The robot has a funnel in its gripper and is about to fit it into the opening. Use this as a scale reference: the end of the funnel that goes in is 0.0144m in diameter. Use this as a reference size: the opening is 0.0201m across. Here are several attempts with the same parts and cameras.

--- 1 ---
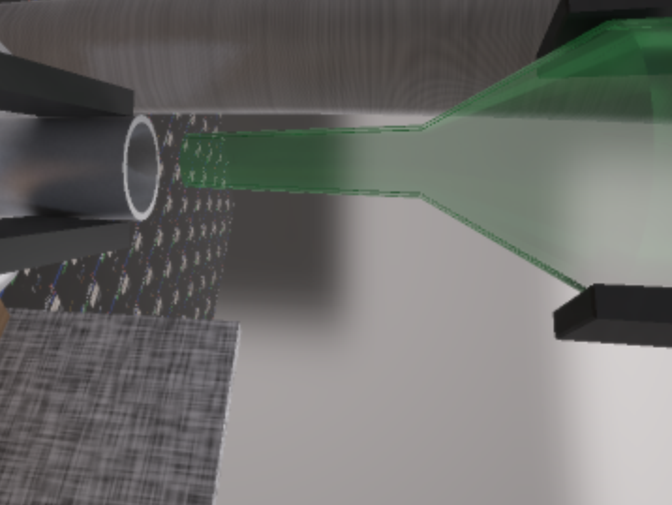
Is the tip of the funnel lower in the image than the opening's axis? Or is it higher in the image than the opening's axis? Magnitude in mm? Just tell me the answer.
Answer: higher, 1.6 mm
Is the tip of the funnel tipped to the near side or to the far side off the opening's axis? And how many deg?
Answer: 0 degrees
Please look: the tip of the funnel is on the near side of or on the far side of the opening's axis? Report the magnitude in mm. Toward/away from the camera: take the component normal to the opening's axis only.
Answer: far side, 0.5 mm
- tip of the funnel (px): [187, 160]
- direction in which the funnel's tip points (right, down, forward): [-0.96, -0.02, 0.29]

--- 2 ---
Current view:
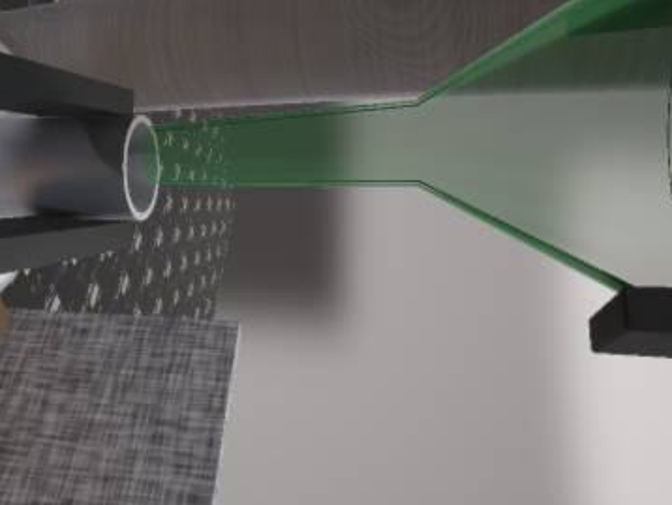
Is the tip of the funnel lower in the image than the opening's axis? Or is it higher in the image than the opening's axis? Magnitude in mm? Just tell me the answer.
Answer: higher, 2.5 mm
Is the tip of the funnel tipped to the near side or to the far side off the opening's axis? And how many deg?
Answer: far side, 6 degrees
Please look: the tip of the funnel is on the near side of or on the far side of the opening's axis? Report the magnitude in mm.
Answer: near side, 16.2 mm
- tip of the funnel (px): [154, 155]
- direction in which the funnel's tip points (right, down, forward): [-0.92, 0.02, 0.39]

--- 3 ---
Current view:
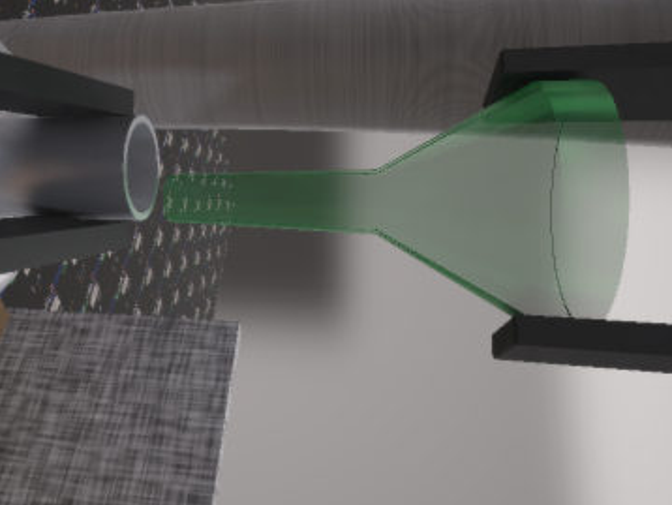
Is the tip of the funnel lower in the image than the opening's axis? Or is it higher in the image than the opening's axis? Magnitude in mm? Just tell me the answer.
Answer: lower, 6.9 mm
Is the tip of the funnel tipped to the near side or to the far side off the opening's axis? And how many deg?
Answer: 0 degrees
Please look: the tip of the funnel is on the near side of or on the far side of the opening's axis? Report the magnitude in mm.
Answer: far side, 14.8 mm
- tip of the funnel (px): [170, 197]
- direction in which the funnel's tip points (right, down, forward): [-0.96, -0.02, 0.29]

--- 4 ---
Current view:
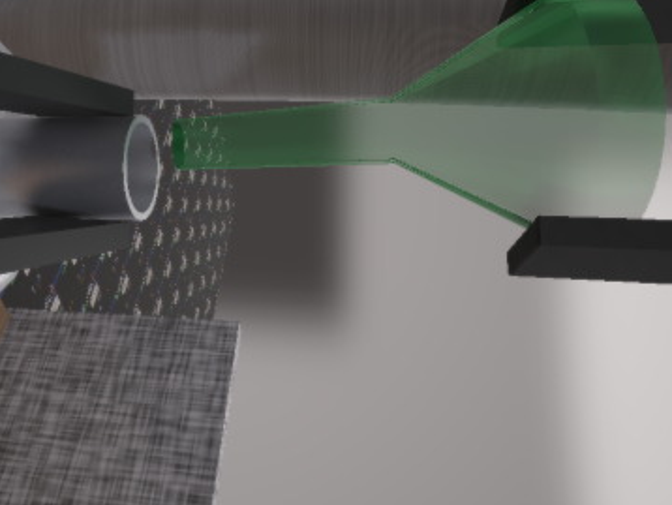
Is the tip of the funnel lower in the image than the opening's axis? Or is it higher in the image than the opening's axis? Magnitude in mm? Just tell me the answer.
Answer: higher, 5.1 mm
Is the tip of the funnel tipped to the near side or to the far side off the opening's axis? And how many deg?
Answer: near side, 5 degrees
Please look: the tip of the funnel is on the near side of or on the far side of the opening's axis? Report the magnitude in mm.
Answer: far side, 8.6 mm
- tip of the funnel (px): [177, 145]
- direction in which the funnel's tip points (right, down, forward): [-0.98, 0.05, 0.20]

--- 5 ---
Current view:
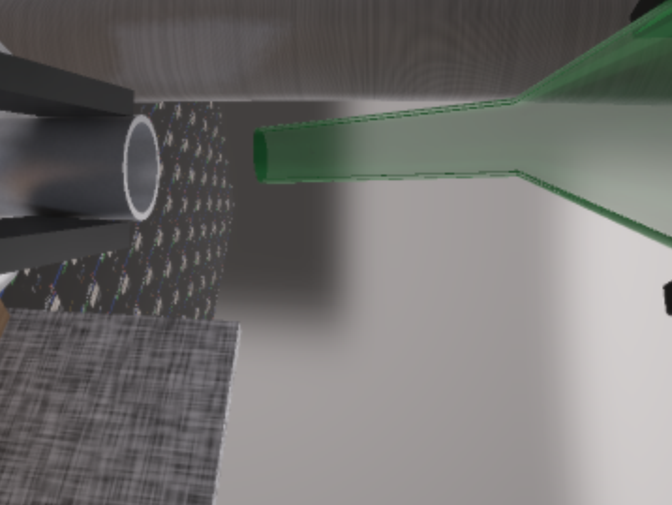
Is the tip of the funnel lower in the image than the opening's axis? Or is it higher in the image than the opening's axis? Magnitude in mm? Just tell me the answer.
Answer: higher, 2.6 mm
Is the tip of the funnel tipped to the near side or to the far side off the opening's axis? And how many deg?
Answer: far side, 2 degrees
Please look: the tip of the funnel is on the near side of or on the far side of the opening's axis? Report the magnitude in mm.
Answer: near side, 1.9 mm
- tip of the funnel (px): [259, 155]
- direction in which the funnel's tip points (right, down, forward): [-0.95, 0.05, 0.32]

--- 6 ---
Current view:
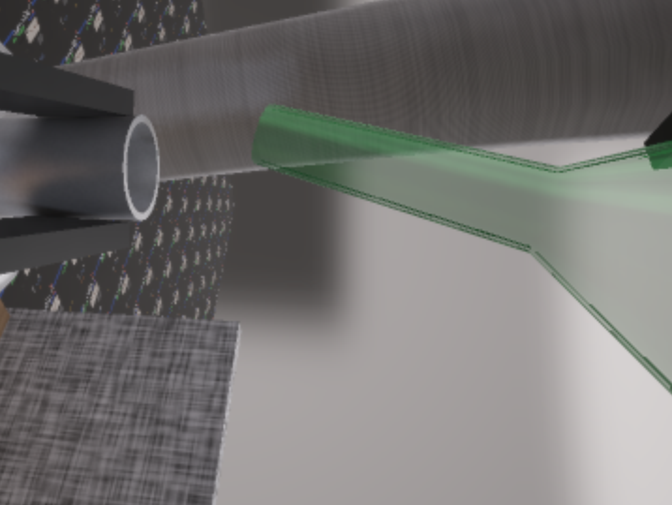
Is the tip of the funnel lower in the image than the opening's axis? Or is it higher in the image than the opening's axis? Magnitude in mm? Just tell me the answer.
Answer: higher, 6.7 mm
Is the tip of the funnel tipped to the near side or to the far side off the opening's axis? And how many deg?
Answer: far side, 7 degrees
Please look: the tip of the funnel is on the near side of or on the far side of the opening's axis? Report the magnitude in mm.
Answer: near side, 14.9 mm
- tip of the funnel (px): [263, 134]
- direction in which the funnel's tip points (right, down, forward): [-0.89, -0.29, 0.36]
